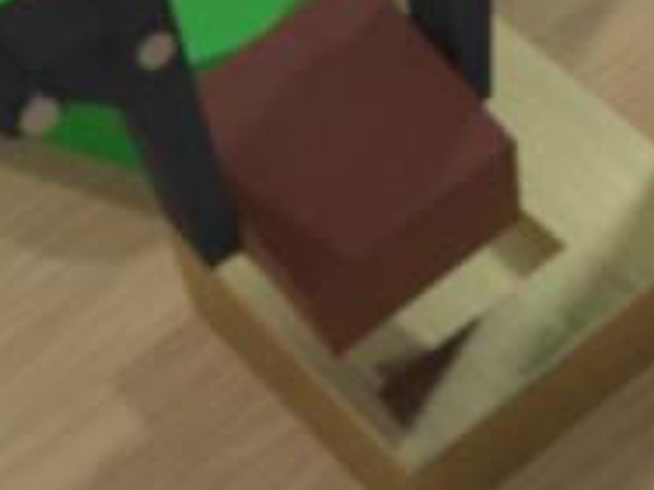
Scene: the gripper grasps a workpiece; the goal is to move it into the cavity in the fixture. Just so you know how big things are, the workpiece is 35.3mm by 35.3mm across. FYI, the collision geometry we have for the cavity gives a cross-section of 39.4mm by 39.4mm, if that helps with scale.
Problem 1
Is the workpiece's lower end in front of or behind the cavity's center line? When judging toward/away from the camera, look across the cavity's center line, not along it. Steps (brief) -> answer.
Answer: Lower end at (359, 205), cavity at (394, 241)
Gap along the axis ≈ 14.0 mm
Pushed straight in, it lands at (368, 259)
Its miss has a component of 13.7 px toward the viewer
Scale that way ≈ 5.05 px/mm
Offset = 13.7 / 5.05 = 2.7 mm
Answer: In front

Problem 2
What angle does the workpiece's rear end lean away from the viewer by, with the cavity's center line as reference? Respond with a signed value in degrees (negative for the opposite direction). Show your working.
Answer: Lower end at (359, 205)
20 mm back along its center line: (341, 150)
If it were straight, that would be at (344, 118)
The difference has a component of 27.6 px toward the viewer
At about 5.48 px/mm, that's 27.6 / 5.48 = 5.0 mm
Its rear end leans asin(5.0 / 20) = 14° that way, so its lower end points away from the viewer
Answer: -14

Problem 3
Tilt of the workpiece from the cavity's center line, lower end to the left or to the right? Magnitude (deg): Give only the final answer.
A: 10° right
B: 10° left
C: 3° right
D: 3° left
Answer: C

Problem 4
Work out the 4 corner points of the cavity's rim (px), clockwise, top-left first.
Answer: (224, 236), (410, 108), (568, 246), (377, 390)

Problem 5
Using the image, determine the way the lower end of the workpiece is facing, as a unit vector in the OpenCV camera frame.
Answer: [0.07, 0.27, 0.96]

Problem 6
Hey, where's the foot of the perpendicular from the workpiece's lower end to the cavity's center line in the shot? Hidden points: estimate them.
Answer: (386, 187)
